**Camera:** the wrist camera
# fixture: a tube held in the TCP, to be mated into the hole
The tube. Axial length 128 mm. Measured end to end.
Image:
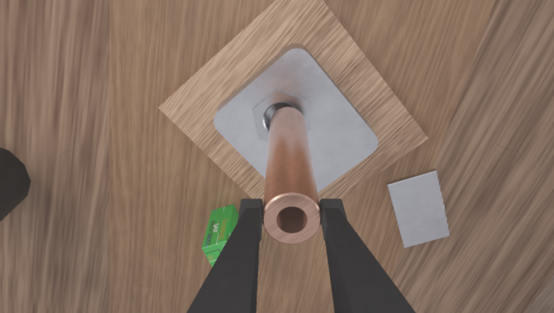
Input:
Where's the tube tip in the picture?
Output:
(287, 124)

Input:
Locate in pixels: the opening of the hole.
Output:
(281, 120)

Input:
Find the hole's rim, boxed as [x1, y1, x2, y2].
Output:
[264, 103, 299, 136]

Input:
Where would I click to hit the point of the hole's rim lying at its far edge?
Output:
(282, 136)

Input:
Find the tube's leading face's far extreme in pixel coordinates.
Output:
(288, 140)

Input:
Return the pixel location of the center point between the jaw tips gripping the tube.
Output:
(291, 206)

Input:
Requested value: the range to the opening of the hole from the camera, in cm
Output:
29.8 cm

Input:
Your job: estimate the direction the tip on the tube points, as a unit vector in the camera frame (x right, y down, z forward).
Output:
[0.01, -0.38, 0.92]

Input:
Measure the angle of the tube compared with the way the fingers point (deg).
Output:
3 degrees

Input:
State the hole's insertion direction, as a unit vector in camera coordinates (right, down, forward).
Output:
[0.00, -0.42, 0.91]

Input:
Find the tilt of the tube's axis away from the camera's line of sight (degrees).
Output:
18 degrees

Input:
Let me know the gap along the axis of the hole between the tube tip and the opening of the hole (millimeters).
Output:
8 mm

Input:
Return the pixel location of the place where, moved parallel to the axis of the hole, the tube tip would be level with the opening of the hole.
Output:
(287, 120)

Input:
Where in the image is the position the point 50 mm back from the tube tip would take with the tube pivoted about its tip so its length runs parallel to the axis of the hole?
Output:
(289, 154)

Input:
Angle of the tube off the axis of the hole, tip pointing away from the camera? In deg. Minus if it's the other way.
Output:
3

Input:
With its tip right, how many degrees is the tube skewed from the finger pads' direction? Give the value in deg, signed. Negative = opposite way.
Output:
1

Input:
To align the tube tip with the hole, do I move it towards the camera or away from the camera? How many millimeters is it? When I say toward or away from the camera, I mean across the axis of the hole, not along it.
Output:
0 mm

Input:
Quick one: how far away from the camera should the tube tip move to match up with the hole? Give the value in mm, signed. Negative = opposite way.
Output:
0
